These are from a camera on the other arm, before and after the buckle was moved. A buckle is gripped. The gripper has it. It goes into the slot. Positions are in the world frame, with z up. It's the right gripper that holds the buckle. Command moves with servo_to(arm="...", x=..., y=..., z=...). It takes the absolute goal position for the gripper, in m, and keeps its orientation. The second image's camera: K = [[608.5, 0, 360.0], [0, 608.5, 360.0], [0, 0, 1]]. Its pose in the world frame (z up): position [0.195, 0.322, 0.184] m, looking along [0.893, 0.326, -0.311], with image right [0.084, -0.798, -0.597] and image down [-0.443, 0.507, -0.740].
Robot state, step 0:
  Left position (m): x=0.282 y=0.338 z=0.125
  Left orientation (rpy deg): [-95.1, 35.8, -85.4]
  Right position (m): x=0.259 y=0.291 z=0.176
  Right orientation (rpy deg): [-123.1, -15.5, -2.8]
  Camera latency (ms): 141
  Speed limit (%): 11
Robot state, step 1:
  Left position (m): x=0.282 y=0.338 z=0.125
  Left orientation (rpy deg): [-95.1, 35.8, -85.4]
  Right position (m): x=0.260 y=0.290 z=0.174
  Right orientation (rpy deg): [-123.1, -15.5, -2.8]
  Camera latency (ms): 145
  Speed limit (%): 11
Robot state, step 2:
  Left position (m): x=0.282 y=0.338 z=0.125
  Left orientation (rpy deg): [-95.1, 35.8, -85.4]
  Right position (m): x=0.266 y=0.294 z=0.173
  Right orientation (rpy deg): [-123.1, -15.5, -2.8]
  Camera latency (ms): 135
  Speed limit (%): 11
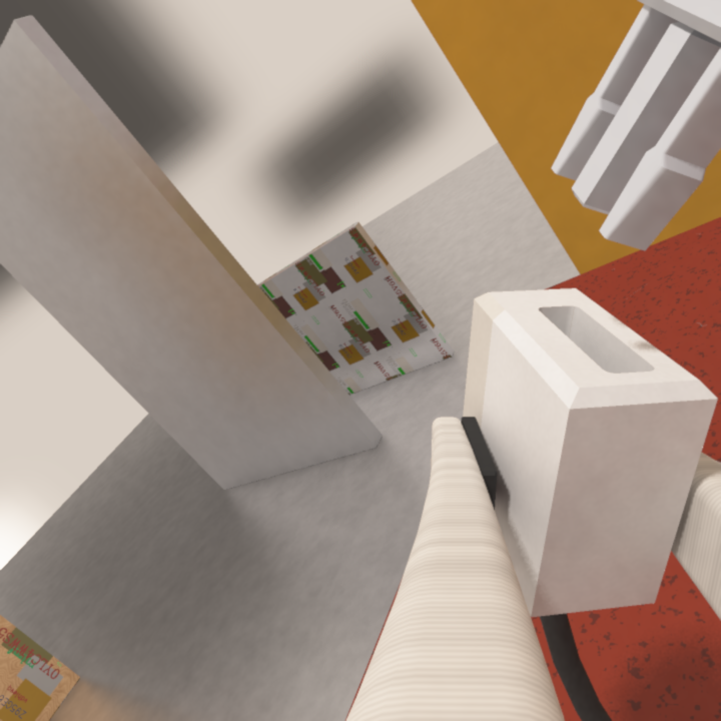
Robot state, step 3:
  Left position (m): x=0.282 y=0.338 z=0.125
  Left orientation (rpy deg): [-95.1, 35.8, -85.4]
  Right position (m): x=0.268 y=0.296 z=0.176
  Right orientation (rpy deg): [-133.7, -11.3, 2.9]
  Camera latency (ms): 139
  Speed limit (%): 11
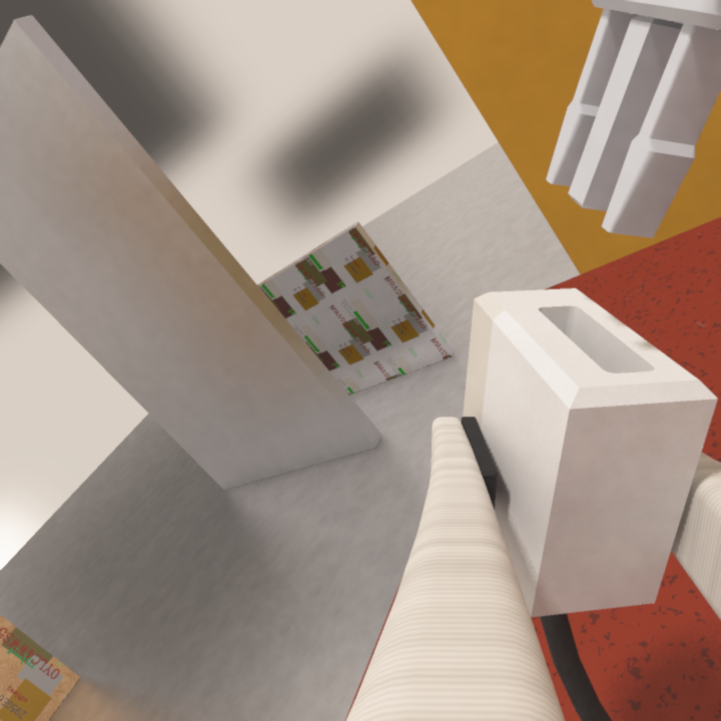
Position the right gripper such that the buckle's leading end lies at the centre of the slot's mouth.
servo_to(arm="right", x=0.268, y=0.304, z=0.161)
